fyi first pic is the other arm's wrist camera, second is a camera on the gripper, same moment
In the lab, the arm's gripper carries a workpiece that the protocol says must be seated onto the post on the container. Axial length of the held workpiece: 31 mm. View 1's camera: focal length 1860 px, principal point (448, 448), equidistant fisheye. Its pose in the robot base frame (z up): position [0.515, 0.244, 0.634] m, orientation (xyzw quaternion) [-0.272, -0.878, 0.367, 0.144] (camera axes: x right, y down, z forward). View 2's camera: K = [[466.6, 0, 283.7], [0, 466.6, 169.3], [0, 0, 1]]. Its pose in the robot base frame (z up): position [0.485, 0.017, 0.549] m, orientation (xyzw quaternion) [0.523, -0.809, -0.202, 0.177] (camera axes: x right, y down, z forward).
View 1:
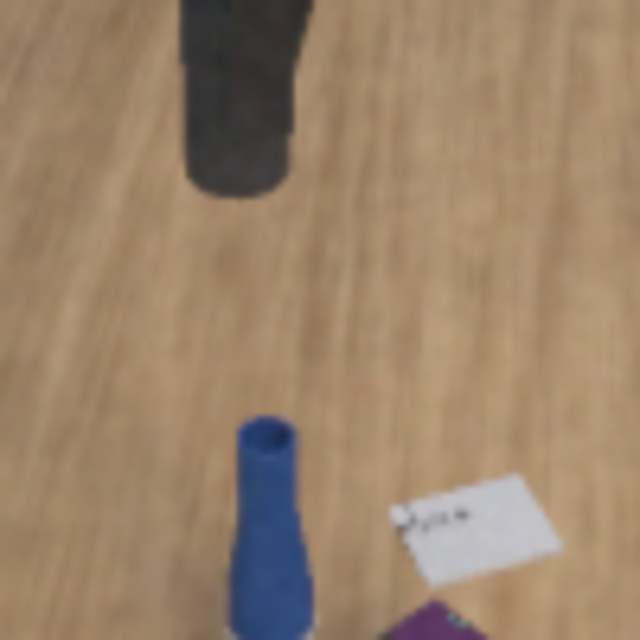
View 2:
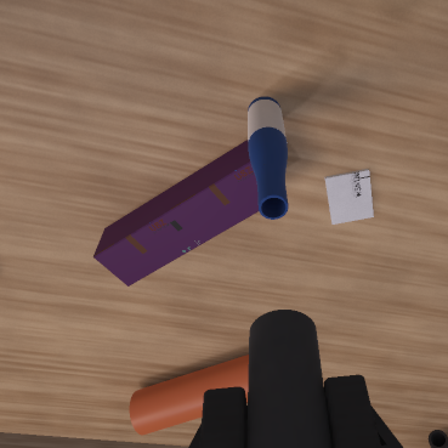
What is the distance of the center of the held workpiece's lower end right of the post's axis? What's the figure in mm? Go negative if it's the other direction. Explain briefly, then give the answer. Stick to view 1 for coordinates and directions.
Leading end at (237, 168), post at (266, 435)
Gap along the axis ≈ 56.0 mm
Pushed straight on, it lands at (244, 441)
Its miss has a component of 22.9 px left
Scale that way ≈ 5.92 px/mm
Offset = 22.9 / 5.92 = 3.9 mm
Answer: -3.9
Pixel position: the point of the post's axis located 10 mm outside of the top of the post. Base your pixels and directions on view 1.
(266, 391)
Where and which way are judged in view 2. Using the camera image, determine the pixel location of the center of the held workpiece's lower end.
(282, 331)
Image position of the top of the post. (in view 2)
(273, 207)
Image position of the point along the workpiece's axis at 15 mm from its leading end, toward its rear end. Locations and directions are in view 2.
(286, 390)
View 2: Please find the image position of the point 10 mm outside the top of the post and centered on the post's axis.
(275, 225)
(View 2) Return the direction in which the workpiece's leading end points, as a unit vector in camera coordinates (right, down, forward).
[-0.05, -0.51, 0.86]
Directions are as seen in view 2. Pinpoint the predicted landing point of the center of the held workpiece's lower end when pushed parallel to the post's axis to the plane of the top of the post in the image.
(271, 198)
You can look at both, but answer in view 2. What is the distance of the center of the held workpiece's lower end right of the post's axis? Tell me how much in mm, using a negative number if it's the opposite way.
-0.6
